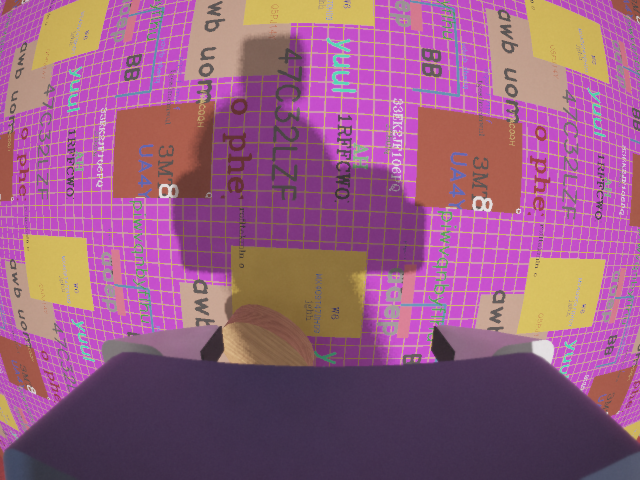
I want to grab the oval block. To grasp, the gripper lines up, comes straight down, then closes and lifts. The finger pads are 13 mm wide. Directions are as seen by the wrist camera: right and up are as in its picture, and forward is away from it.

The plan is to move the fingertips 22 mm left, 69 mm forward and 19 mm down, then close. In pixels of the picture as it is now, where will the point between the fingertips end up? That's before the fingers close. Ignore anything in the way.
(291, 337)

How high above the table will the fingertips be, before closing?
7 mm

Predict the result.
It's held firmly, and lifts cleanly.

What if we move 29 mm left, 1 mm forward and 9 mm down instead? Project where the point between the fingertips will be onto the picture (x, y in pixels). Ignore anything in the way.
(265, 357)

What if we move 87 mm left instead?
(149, 332)

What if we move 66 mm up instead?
(327, 192)

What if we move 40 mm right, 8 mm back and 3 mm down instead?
(420, 349)
